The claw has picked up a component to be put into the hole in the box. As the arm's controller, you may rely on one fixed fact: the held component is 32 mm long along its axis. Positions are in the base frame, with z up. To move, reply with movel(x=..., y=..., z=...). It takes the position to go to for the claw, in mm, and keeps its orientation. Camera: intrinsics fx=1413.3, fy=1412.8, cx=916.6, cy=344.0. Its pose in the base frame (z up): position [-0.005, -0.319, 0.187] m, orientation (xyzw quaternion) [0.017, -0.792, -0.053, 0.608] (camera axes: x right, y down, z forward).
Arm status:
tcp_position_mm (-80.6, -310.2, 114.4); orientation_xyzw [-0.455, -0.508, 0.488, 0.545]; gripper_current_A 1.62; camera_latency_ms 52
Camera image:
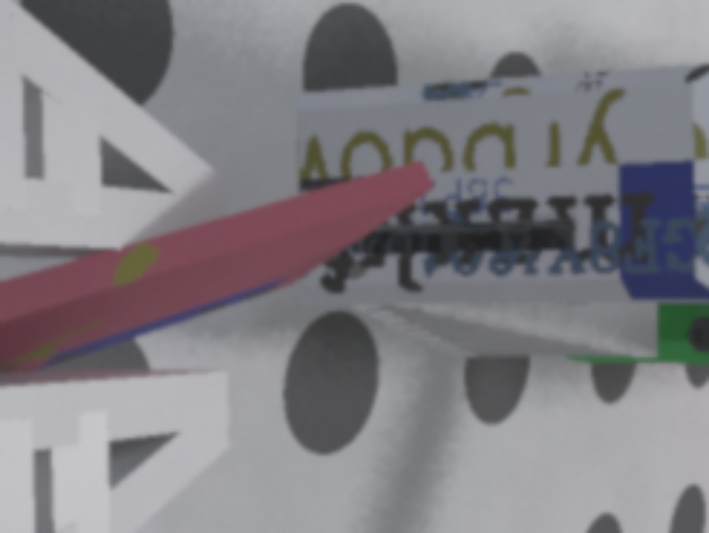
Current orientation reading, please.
[-0.455, -0.508, 0.488, 0.545]

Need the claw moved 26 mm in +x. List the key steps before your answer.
Now at (-80.6, -310.2, 114.4)
Move by (26.0, 0.0, 0.0)
x: -80.6 + 26.0 = -54.6
y: -310.2 + 0.0 = -310.2
z: 114.4 + 0.0 = 114.4
Final answer: movel(x=-54.6, y=-310.2, z=114.4)

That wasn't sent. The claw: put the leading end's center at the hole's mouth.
movel(x=-96.4, y=-309.7, z=111.9)
